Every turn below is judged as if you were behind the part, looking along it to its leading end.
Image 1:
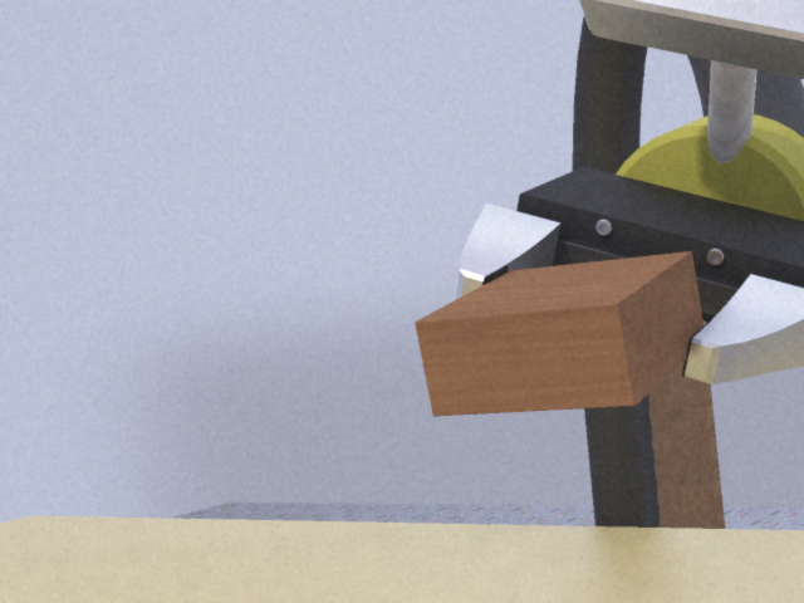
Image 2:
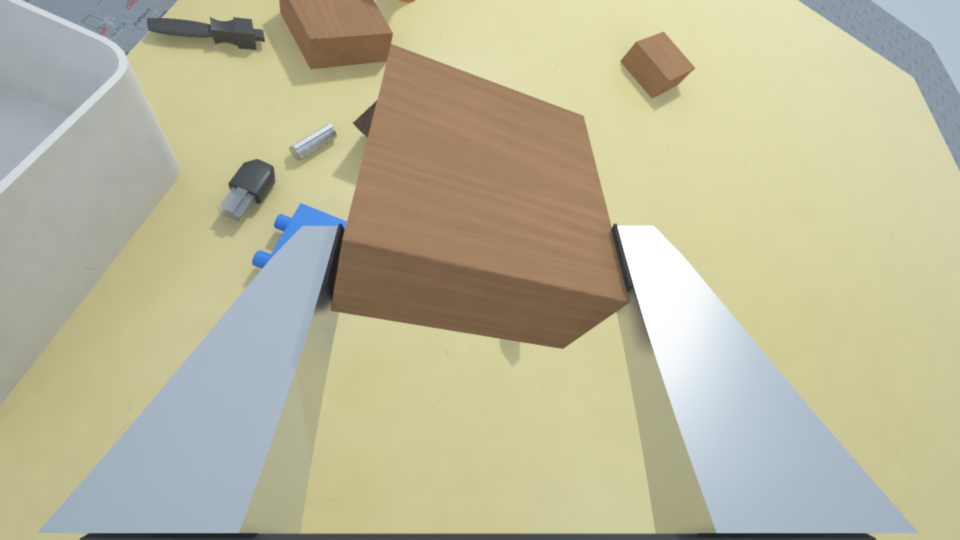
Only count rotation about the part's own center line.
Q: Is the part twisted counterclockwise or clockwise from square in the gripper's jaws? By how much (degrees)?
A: 21° clockwise
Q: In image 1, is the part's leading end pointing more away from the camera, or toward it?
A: Toward
